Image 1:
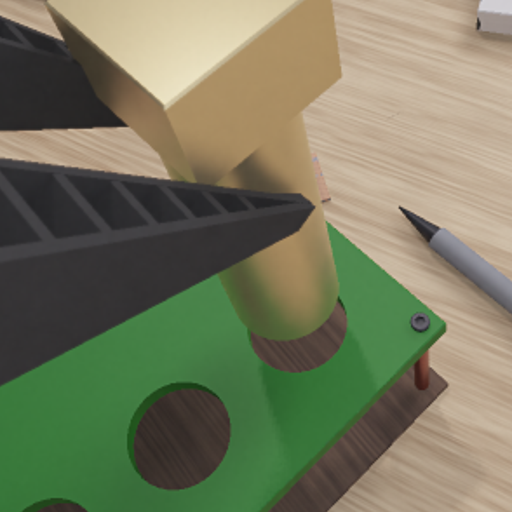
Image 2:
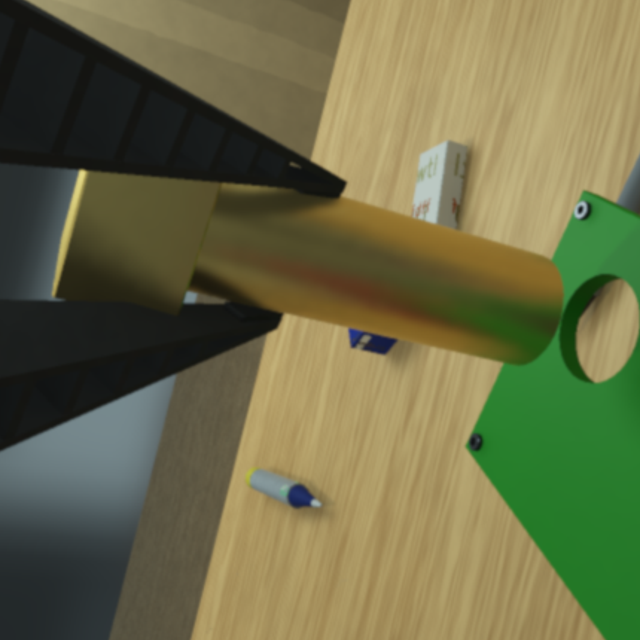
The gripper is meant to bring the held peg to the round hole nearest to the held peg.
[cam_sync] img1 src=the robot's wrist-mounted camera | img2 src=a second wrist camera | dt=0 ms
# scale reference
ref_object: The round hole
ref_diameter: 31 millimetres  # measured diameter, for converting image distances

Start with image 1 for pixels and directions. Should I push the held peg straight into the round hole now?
Yes. It's lined up and straight, so slide it straight in.

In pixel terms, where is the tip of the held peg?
[284, 289]

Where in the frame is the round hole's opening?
[296, 323]

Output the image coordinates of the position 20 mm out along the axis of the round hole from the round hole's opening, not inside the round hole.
[287, 296]

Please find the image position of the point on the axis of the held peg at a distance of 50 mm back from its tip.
[253, 198]

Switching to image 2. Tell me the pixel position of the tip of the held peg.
[524, 309]

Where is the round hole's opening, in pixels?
[596, 327]

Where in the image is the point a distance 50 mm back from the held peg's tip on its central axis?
[358, 266]

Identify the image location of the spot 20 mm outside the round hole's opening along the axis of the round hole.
[539, 312]

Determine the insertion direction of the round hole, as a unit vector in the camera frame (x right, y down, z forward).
[0.90, 0.24, 0.36]

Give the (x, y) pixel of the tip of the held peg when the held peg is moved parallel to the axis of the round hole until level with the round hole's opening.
[596, 328]

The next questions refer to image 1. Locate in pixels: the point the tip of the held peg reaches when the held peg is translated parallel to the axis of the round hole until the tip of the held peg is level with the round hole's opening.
[296, 322]

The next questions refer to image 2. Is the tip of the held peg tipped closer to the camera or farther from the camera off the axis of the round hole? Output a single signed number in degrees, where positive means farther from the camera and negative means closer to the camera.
-0.1
